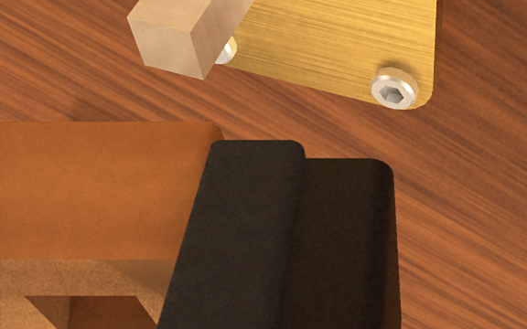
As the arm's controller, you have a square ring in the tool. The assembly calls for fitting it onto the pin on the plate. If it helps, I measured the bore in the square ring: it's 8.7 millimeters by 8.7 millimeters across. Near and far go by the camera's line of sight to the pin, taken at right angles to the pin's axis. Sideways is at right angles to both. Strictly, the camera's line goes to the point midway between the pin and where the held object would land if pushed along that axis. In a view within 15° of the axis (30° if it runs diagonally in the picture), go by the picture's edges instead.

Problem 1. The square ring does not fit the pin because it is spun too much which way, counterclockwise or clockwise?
counterclockwise

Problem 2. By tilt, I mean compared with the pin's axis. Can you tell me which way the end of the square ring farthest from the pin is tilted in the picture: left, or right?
Right

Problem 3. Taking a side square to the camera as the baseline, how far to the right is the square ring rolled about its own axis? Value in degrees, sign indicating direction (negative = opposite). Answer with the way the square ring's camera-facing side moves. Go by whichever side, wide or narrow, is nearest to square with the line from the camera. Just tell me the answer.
-24

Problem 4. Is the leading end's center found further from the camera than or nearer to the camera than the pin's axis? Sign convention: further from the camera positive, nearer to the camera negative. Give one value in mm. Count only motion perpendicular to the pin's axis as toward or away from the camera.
4.1
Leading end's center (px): (130, 188)
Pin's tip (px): (166, 49)
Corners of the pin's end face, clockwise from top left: (126, 17), (189, 32), (203, 80), (144, 64)
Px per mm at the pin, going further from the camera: 6.0
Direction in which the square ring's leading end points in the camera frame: [0.00, -0.84, 0.54]
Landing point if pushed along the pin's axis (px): (191, 93)
